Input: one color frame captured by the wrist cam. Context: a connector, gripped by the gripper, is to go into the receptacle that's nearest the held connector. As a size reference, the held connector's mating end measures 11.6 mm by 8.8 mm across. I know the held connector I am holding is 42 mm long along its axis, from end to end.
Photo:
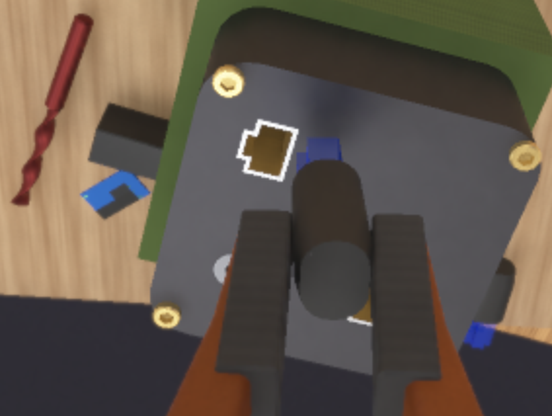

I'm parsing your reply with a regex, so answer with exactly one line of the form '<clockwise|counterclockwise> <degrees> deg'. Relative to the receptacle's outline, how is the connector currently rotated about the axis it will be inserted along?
counterclockwise 15 deg

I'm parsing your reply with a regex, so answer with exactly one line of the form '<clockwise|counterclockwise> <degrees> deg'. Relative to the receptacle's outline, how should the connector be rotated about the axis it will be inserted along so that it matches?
clockwise 15 deg

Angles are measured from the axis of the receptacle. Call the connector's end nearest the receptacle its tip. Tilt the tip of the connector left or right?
Right

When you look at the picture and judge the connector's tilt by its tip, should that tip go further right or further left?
The tip should go further right.

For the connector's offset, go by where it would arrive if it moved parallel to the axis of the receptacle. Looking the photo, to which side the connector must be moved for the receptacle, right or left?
Left

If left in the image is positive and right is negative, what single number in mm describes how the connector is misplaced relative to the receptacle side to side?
-11 mm

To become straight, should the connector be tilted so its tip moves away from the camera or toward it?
It should be tilted so its tip moves toward the camera.

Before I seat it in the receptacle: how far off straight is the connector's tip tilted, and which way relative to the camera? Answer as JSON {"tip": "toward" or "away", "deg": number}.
{"tip": "away", "deg": 7}

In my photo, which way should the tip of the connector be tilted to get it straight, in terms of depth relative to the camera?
Toward the camera

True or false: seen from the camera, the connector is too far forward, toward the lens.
True

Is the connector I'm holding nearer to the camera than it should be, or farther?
It's nearer than it should be.

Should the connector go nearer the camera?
No
